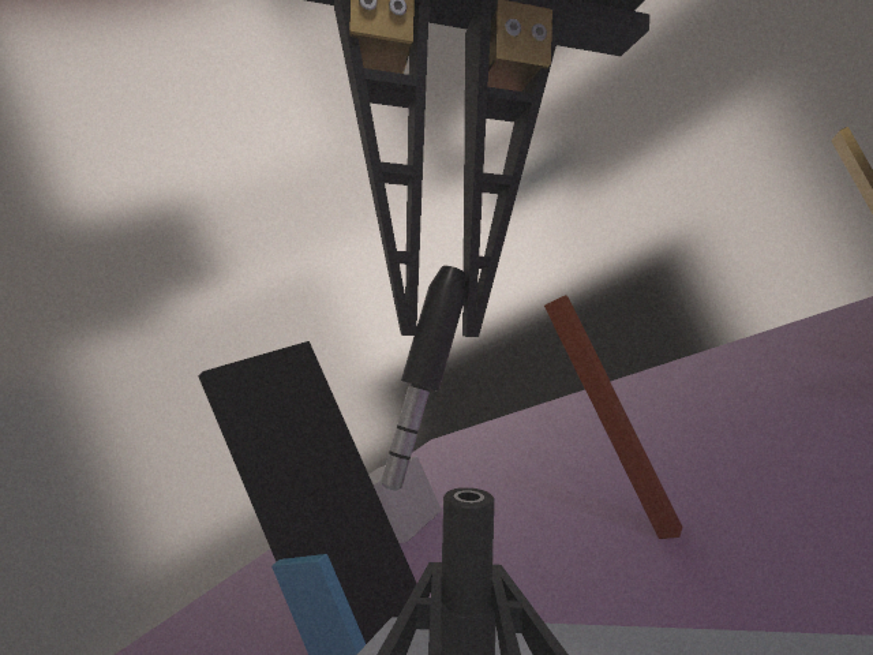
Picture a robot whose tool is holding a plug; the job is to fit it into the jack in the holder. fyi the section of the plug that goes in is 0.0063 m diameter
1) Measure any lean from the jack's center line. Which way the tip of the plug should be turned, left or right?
It should be turned to the right.
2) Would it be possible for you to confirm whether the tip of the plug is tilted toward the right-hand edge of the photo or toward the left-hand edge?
It is tilted toward the left-hand edge.
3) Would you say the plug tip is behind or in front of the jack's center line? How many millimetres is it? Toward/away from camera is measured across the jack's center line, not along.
7.8 mm in front
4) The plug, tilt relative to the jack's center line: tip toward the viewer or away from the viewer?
Toward
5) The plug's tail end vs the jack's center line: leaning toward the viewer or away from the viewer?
Away
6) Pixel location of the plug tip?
(390, 487)
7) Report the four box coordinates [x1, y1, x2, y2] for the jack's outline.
[457, 492, 480, 501]
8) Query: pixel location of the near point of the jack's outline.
(469, 501)
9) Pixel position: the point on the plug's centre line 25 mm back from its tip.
(415, 402)
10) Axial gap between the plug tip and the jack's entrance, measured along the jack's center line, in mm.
4.9 mm
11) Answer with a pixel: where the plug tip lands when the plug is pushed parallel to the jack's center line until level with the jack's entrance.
(389, 505)
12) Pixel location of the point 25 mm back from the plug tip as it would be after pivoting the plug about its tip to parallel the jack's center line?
(392, 400)
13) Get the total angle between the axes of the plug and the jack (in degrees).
18
